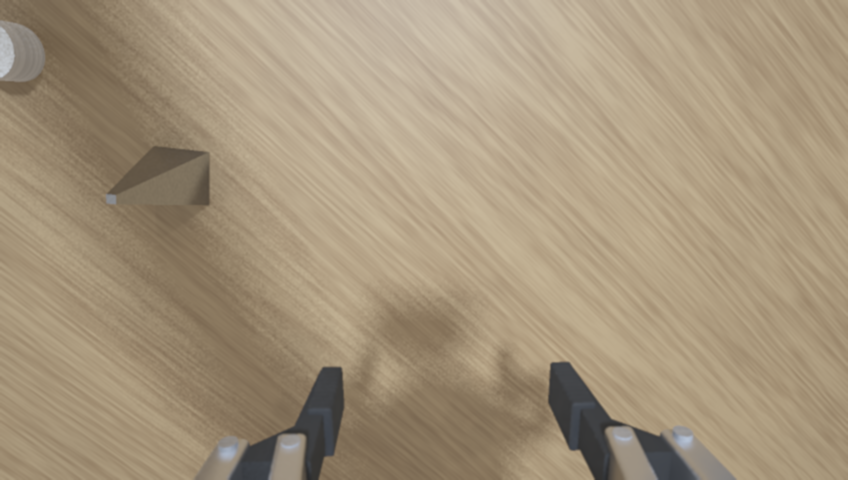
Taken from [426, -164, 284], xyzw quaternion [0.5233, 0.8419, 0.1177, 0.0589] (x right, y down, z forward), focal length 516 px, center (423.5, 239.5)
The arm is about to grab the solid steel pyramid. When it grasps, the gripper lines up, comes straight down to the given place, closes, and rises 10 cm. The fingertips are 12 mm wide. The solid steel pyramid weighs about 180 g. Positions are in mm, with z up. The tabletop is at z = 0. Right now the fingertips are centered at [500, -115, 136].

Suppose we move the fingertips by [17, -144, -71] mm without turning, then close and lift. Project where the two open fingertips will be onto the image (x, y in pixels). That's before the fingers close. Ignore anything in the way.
[37, 198] and [194, 196]

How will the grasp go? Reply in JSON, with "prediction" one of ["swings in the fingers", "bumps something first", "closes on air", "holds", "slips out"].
{"prediction": "holds"}

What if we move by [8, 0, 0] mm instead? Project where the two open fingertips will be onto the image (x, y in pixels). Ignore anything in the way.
[334, 405] and [537, 401]

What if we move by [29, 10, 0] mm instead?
[336, 469] and [531, 464]

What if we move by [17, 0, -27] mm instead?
[334, 384] and [507, 381]

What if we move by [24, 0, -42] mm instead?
[333, 379] and [494, 376]

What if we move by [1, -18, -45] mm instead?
[317, 311] and [481, 308]

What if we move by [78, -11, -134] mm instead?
[302, 365] and [411, 363]

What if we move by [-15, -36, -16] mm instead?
[269, 282] and [466, 279]

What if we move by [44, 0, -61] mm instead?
[321, 392] and [465, 389]
